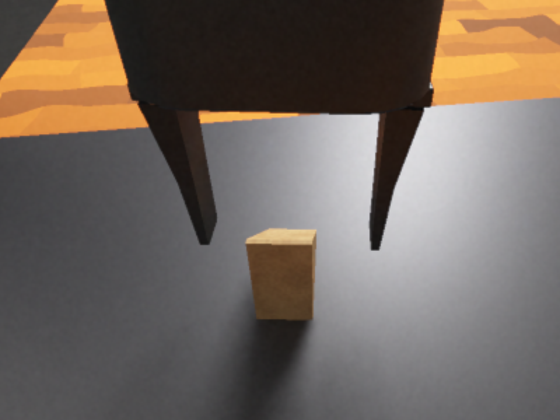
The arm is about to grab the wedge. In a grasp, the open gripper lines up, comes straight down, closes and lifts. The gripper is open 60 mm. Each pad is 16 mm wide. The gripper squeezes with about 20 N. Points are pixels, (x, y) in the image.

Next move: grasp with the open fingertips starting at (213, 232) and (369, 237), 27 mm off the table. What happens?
It's held firmly, and lifts cleanly.
